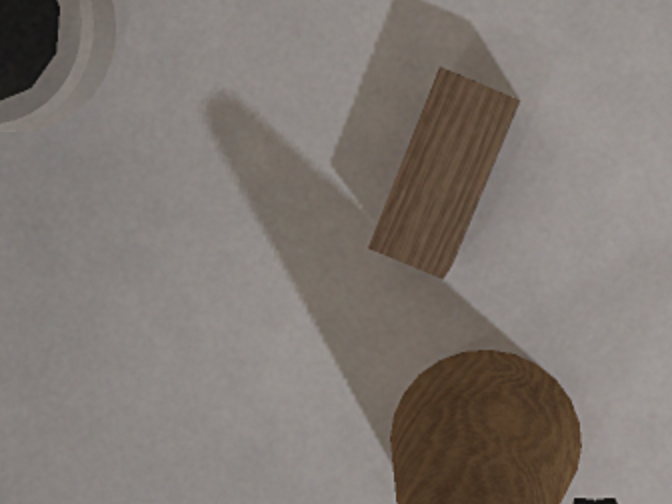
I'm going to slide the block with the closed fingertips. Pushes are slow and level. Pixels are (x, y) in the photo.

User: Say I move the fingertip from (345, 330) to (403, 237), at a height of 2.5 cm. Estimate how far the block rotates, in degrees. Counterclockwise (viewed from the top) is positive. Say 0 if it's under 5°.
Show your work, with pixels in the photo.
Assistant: In the photo, it goes mostly up.
The center of mass is at (446, 171).
The push's line passes through the center of mass.
Pushing up, through the center of mass, slides it with almost no turn.
Answer: 0
